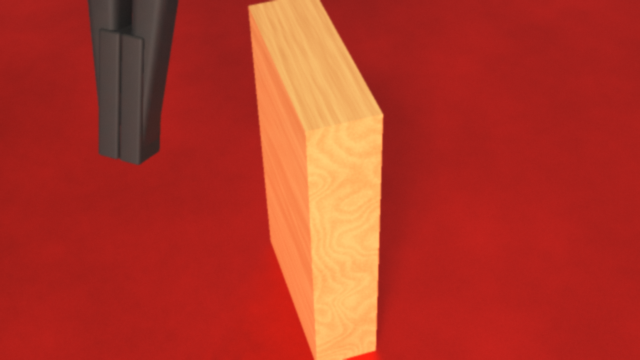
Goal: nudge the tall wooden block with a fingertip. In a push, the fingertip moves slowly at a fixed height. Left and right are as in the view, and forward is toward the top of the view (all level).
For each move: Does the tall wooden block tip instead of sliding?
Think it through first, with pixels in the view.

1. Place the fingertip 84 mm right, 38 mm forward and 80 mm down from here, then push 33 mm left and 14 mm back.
Center of mass: (316, 189)
Path: (377, 228) to (297, 255)
The push is 11 mm up, and the edge of the base is 14 mm past the center of mass.
Tipping takes table friction over about 1.3, and most tables have less.
Answer: No
